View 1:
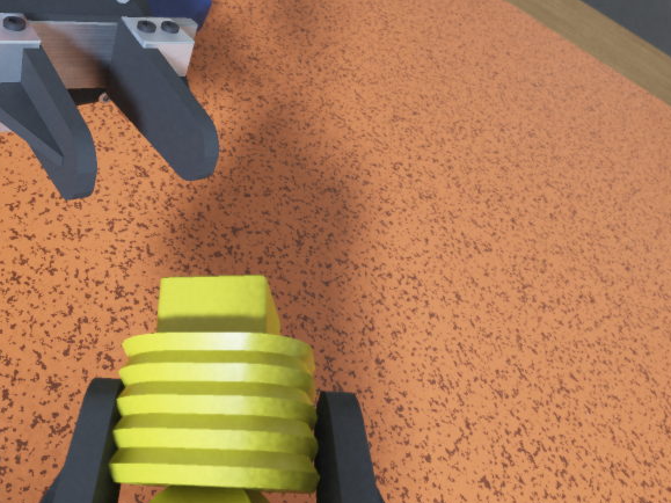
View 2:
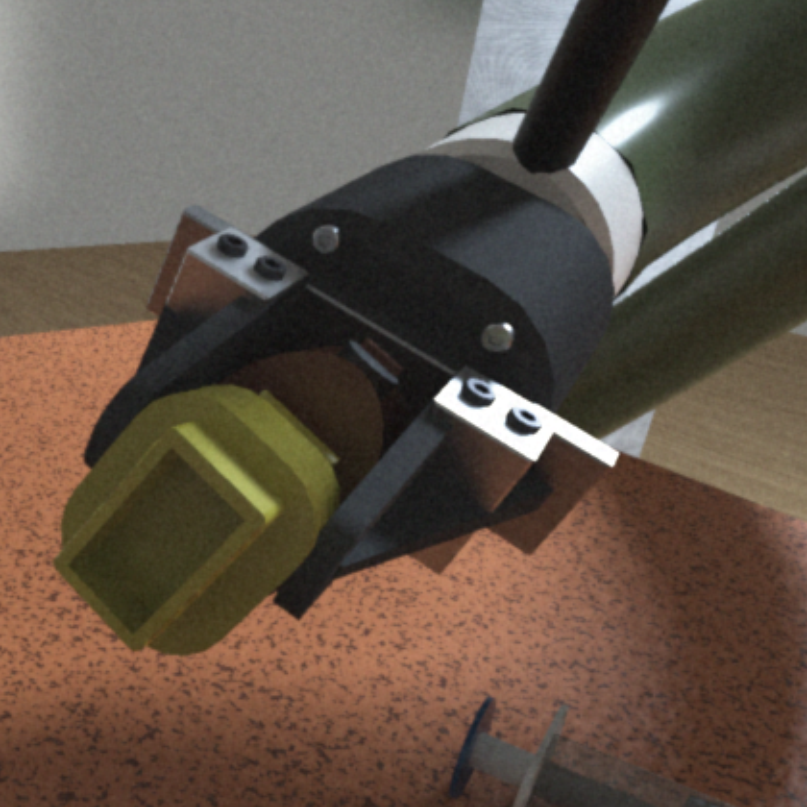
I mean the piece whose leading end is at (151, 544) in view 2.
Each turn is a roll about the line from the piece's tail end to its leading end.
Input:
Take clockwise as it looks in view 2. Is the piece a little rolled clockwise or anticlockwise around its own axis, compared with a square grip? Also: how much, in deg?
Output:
clockwise, 10°
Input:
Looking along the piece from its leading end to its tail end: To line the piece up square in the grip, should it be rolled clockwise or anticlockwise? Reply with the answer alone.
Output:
anticlockwise
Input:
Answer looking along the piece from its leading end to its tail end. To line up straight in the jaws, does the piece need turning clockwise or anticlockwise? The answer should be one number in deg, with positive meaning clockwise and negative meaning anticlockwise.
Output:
-10
